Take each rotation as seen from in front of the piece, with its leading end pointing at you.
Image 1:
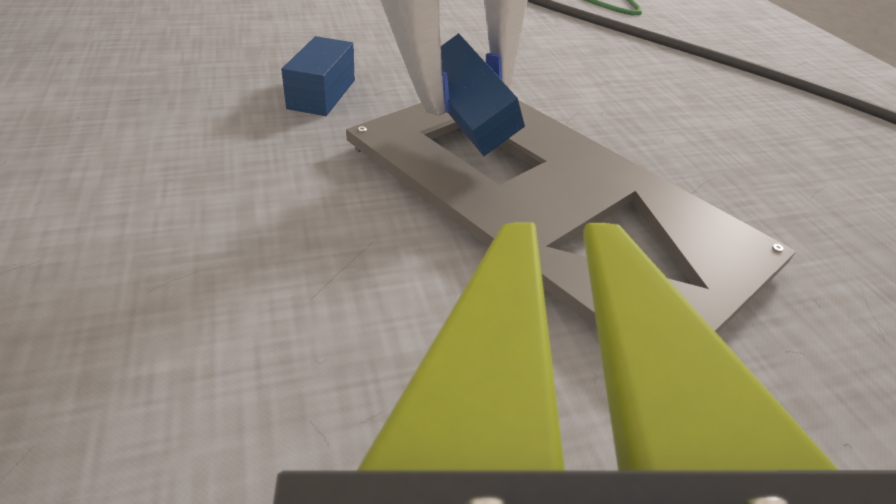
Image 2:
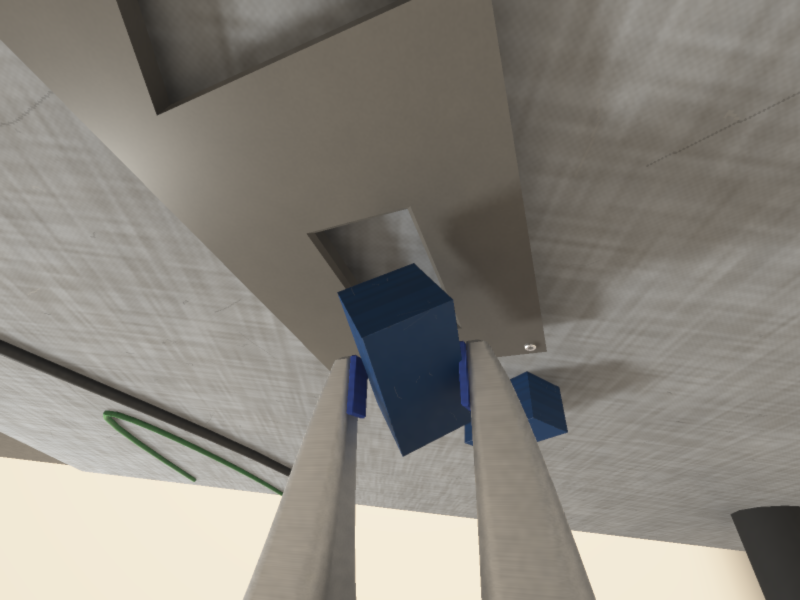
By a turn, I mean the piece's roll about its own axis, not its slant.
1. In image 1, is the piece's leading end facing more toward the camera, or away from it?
away
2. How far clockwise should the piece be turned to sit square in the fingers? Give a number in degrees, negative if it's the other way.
9
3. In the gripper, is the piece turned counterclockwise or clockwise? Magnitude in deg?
9° counterclockwise
